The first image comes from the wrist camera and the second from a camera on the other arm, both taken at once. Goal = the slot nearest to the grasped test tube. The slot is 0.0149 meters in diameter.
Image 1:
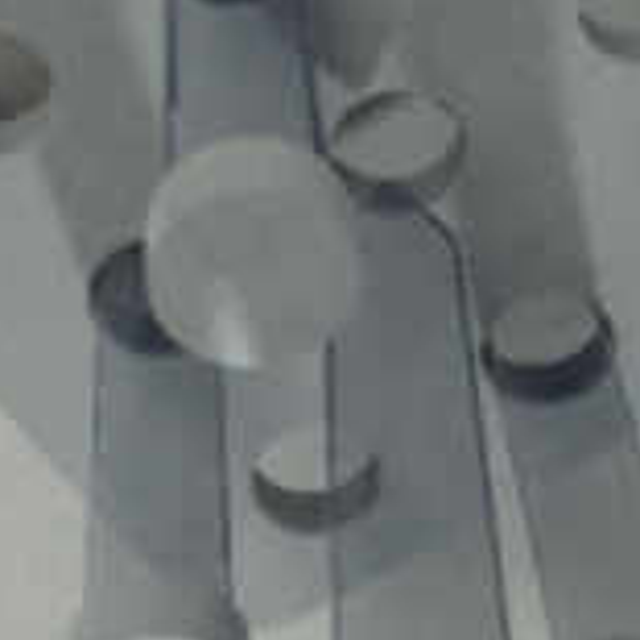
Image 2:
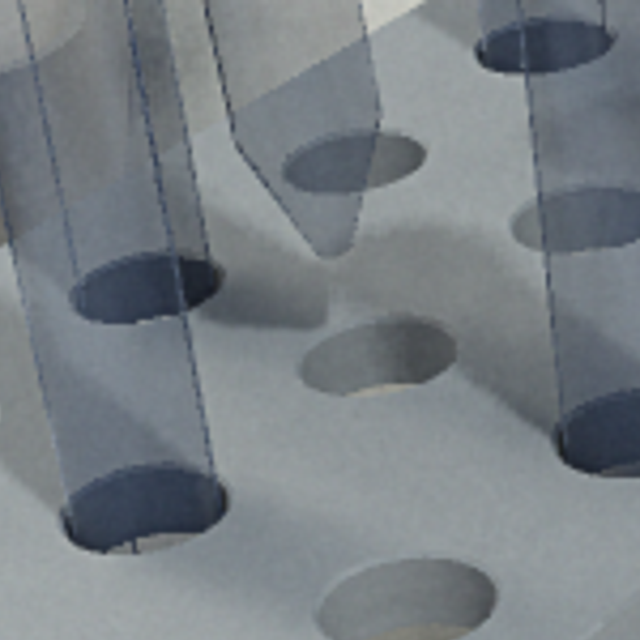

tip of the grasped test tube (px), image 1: [385, 194]
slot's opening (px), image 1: [397, 154]
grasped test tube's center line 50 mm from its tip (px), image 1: [412, 536]
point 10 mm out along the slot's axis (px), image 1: [407, 206]
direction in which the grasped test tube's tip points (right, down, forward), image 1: [0.00, -0.44, 0.90]
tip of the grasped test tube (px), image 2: [333, 249]
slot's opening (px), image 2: [377, 354]
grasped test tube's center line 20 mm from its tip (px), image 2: [290, 42]
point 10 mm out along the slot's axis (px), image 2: [363, 256]
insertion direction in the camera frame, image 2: [0.16, 0.77, 0.62]
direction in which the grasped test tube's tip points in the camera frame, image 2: [0.21, 0.75, 0.63]
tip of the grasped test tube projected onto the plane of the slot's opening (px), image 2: [349, 352]
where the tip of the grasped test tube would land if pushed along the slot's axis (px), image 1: [376, 140]

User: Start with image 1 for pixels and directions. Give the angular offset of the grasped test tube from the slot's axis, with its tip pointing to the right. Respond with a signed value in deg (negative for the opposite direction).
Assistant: 3

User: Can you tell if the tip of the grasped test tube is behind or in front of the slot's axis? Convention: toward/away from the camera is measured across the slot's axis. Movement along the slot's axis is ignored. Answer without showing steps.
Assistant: in front

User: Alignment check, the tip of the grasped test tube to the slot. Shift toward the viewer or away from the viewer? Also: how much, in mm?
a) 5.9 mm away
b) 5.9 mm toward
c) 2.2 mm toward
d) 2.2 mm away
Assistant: d

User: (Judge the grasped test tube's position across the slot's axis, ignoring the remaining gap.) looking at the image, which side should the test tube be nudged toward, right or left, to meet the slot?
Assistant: right

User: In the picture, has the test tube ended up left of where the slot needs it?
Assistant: Yes

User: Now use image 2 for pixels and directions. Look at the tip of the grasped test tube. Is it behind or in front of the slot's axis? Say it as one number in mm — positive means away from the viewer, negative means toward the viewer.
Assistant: 1.4

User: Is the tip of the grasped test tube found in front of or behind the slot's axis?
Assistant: behind
